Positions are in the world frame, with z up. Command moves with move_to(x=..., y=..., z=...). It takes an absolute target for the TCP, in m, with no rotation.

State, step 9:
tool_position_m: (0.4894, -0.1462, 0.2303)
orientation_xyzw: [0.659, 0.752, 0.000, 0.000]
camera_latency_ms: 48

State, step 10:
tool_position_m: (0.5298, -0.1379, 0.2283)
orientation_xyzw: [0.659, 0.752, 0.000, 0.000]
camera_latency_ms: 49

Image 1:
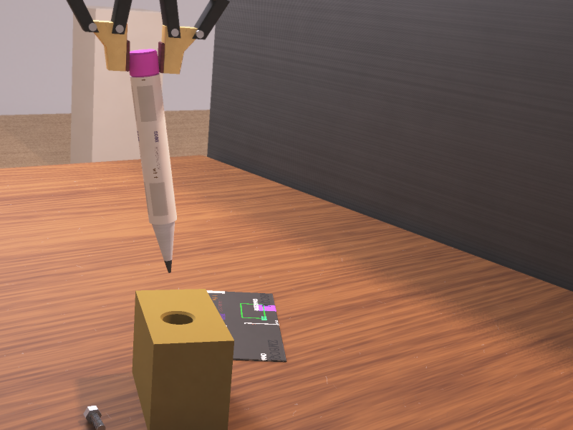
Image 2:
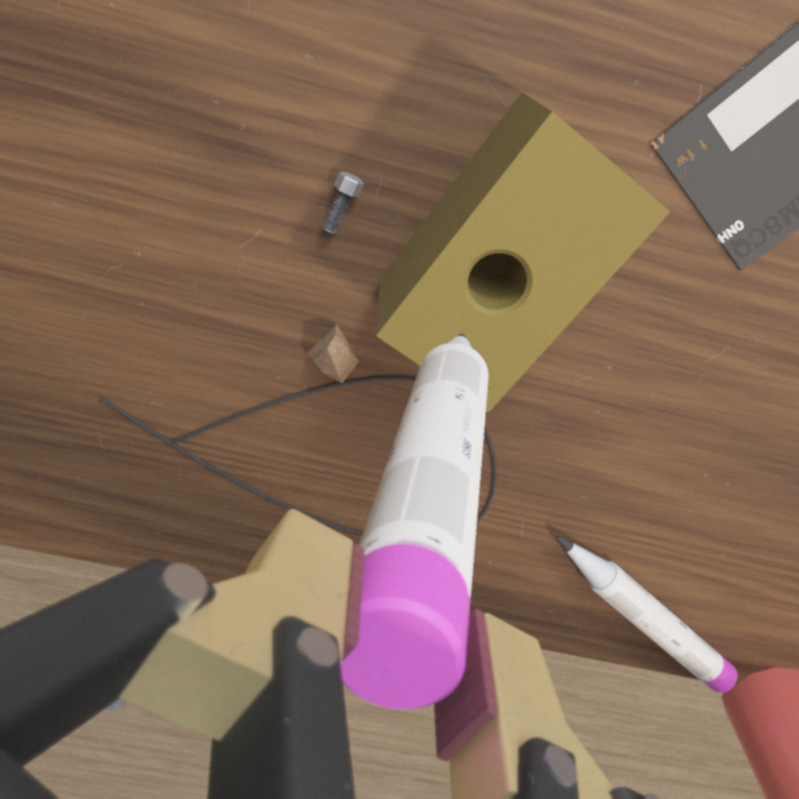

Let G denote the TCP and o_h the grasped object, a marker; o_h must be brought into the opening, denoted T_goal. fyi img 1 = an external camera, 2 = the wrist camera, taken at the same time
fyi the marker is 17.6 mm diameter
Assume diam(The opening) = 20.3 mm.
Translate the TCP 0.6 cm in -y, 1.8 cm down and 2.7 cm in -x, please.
move_to(x=0.5028, y=-0.1439, z=0.2103)

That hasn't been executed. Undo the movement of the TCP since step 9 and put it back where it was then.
move_to(x=0.4894, y=-0.1462, z=0.2303)
